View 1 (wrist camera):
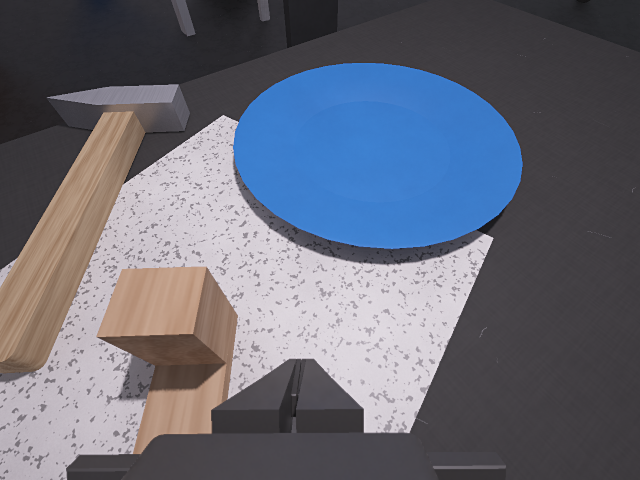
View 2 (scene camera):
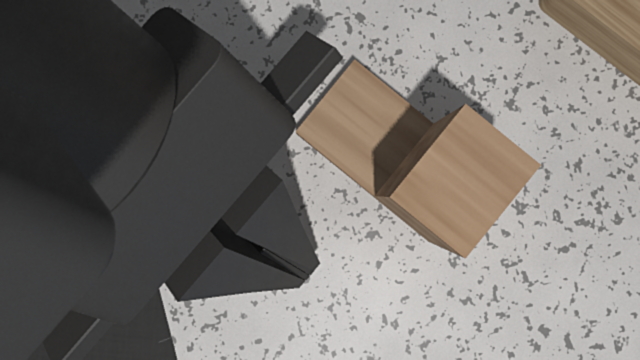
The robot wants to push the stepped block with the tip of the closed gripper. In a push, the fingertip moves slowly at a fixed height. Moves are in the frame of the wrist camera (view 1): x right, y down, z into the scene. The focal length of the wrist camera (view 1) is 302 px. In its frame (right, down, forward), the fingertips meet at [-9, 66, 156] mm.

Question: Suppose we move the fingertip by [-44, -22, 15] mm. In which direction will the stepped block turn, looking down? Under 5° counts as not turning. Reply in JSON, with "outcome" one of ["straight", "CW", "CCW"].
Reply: {"outcome": "CCW"}

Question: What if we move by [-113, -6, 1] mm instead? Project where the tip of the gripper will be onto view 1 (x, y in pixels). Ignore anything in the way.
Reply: [84, 355]

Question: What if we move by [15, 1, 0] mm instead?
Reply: [330, 368]

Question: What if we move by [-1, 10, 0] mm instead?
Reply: [299, 387]
